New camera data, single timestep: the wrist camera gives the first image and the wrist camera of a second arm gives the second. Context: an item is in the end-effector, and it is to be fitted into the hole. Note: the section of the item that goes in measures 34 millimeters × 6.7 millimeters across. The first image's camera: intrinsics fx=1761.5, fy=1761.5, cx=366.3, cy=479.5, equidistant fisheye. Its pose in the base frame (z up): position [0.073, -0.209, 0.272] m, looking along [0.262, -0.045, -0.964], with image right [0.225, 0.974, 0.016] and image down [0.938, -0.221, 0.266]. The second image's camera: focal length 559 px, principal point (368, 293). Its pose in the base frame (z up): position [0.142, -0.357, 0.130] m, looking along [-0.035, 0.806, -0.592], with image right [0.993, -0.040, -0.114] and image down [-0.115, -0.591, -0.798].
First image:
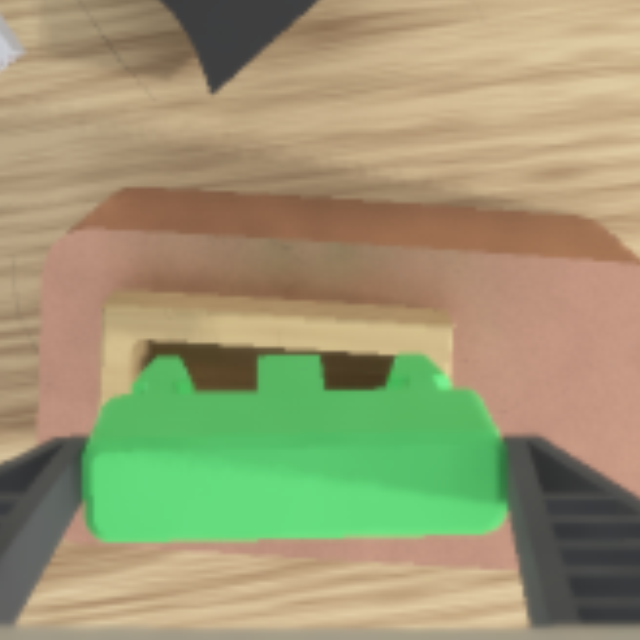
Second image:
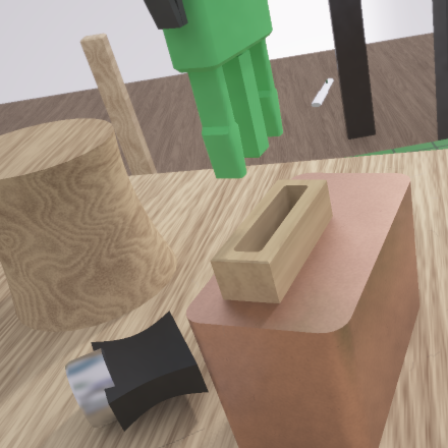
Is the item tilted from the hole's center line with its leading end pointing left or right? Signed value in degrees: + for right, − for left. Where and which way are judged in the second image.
-1.3
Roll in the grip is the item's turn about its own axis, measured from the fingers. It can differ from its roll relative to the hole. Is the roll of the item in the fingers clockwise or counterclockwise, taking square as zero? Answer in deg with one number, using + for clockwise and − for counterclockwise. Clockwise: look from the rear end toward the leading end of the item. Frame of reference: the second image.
0.0
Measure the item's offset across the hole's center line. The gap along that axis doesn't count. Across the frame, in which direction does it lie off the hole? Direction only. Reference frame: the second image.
left
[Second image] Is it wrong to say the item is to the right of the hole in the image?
Yes
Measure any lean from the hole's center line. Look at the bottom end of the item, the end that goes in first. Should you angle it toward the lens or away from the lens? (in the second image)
away
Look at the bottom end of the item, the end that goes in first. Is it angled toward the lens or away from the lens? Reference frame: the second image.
toward
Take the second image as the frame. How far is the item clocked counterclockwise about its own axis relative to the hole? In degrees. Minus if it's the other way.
4.3
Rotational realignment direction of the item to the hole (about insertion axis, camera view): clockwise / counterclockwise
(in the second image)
clockwise
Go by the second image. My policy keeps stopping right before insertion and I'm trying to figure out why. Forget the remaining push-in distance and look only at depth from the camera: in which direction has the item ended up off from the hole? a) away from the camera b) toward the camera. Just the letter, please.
a
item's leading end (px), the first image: (289, 383)
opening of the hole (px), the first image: (273, 377)
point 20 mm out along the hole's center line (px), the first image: (267, 415)
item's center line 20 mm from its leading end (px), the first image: (291, 427)
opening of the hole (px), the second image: (273, 215)
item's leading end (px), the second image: (252, 153)
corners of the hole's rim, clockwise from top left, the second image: (284, 185), (309, 185), (260, 252), (231, 251)
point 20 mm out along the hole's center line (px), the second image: (255, 141)
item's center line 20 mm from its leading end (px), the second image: (233, 68)
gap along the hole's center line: 16.1 mm
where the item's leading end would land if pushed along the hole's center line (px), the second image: (266, 211)
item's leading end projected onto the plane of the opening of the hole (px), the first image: (293, 355)
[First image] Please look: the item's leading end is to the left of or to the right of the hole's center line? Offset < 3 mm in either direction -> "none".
none
